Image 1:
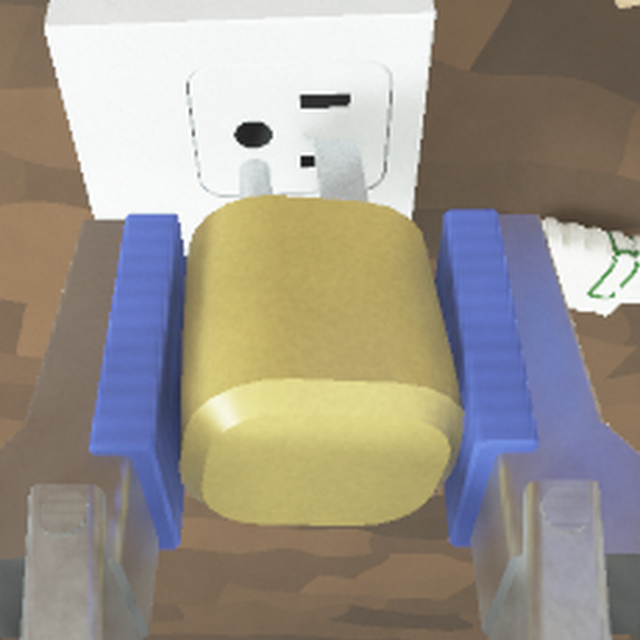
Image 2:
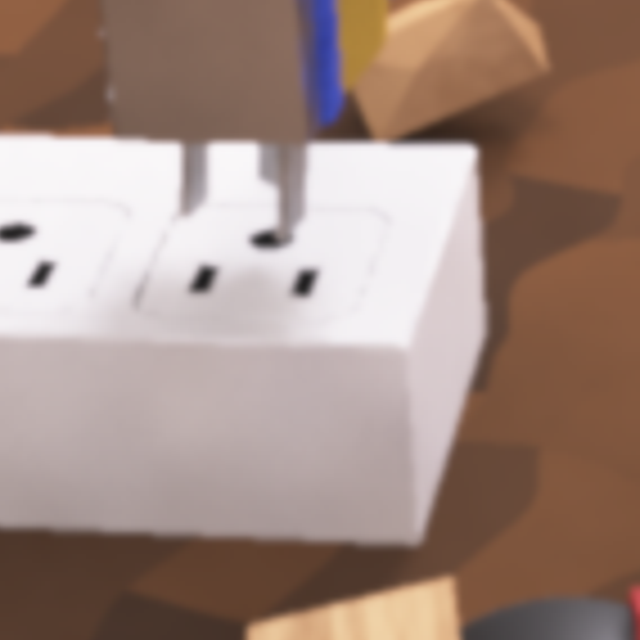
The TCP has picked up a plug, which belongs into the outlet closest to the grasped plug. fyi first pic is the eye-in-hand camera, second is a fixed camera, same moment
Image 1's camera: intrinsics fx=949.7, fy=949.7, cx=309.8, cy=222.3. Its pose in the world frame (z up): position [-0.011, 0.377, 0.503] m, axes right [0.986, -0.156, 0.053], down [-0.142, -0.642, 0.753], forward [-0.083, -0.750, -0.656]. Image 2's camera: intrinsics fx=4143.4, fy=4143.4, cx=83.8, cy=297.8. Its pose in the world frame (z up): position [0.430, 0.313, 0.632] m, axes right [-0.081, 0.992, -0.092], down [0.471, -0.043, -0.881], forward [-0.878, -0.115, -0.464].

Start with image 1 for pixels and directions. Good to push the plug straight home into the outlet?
Not yet. Swing the plug's rear end 6° further from the camera, pivoting on its tip. Twist it 10° anticlockwise, as seen from its rear end. Then guide it straight in.
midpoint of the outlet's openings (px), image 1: (291, 133)
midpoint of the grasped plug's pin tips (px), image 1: (293, 172)
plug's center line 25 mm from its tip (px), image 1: (306, 295)
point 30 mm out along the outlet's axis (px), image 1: (300, 288)
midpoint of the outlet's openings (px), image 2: (262, 261)
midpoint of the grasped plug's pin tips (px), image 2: (257, 200)
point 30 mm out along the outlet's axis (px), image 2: (244, 40)
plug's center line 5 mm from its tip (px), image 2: (258, 165)
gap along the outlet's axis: 0.8 cm
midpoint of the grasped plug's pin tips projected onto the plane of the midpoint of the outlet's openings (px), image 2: (262, 261)
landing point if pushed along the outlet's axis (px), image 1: (291, 133)
